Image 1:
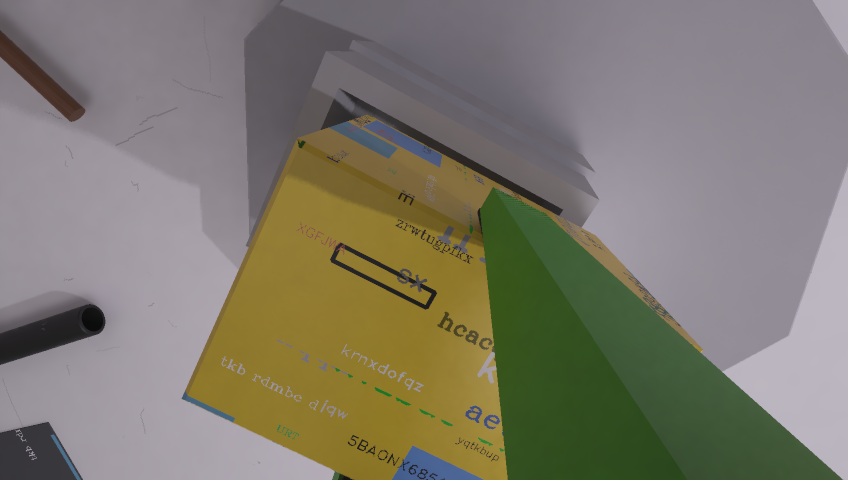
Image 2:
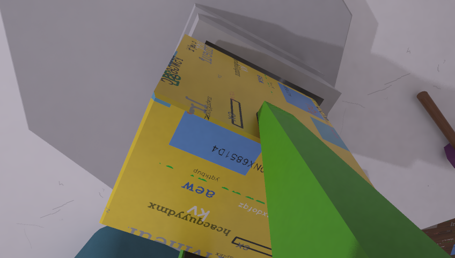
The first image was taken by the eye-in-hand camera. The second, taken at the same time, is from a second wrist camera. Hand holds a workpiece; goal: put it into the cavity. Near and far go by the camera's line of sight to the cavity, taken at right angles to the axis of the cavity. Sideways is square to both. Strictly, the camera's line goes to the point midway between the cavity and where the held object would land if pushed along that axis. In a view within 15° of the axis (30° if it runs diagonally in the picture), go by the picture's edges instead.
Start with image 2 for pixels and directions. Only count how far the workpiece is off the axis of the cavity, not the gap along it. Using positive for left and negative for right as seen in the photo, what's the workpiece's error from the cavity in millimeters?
+5.8 mm
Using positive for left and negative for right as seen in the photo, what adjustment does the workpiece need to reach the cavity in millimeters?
-5.8 mm
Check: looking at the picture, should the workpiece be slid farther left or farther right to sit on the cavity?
Farther right
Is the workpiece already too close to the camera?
Yes
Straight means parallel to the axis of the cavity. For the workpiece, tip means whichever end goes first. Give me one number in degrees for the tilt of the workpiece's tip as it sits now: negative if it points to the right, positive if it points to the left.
-6°
